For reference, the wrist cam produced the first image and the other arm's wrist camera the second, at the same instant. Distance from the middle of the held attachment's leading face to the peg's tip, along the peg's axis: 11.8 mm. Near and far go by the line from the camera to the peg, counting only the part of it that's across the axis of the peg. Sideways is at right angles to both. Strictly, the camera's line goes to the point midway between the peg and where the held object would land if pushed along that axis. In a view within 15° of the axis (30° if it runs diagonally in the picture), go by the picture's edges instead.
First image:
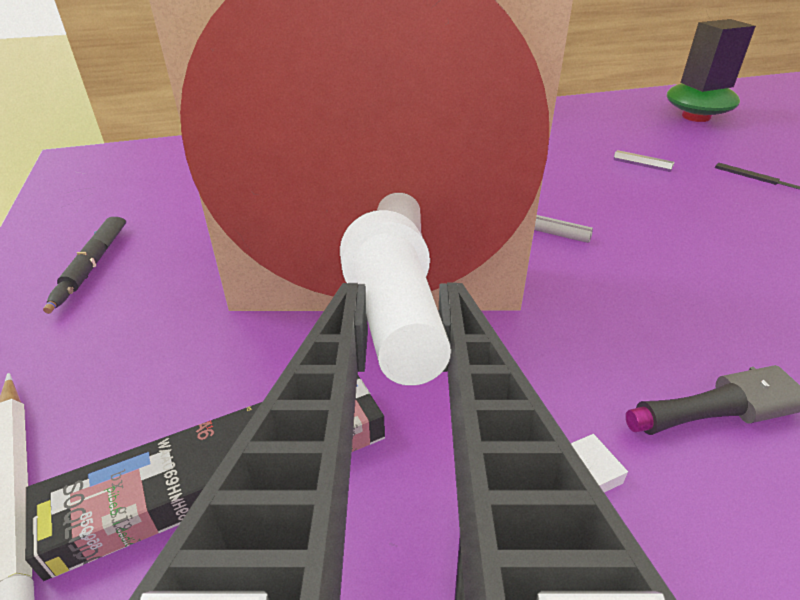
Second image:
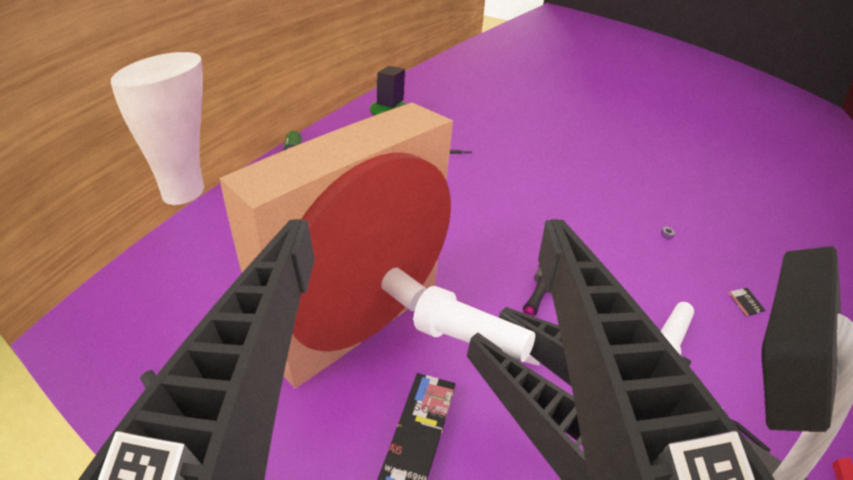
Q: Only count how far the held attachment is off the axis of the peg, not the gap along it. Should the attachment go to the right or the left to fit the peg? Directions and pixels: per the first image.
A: It should go to the right.
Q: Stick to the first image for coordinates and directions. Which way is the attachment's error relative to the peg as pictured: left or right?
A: Left
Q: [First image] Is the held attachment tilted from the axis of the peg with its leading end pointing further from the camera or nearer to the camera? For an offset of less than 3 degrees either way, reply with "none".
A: Further
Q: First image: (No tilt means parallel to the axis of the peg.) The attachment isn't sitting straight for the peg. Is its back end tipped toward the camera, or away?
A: Toward
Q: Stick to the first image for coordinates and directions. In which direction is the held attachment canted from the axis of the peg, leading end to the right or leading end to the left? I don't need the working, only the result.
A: Left
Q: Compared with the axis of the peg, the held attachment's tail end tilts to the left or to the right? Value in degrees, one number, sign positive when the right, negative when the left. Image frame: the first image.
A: +8
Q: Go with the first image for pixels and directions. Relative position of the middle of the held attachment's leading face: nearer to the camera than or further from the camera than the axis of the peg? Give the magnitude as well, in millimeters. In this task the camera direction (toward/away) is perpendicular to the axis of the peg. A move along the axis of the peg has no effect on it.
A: 5.7 mm nearer
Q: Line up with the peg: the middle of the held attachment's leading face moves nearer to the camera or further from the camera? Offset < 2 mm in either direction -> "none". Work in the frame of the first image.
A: Further
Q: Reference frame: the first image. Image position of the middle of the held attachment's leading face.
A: (382, 250)
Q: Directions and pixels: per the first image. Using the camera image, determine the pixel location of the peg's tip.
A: (398, 246)
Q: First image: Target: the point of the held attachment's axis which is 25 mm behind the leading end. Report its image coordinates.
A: (391, 282)
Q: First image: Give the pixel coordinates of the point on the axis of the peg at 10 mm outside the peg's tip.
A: (398, 262)
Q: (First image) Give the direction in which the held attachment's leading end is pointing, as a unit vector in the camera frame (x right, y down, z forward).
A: [-0.15, -0.46, 0.87]
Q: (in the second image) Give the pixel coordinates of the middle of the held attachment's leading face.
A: (427, 308)
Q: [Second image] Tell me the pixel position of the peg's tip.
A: (418, 299)
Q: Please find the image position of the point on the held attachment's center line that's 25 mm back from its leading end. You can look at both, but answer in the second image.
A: (463, 322)
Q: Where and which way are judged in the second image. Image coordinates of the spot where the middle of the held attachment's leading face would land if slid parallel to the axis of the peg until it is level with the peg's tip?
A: (413, 297)
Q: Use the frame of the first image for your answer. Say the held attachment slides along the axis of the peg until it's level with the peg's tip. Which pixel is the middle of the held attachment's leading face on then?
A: (383, 231)
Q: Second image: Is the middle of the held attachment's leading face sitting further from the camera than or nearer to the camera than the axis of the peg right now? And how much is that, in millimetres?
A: 7.9 mm nearer
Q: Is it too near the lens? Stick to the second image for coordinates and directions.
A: Yes
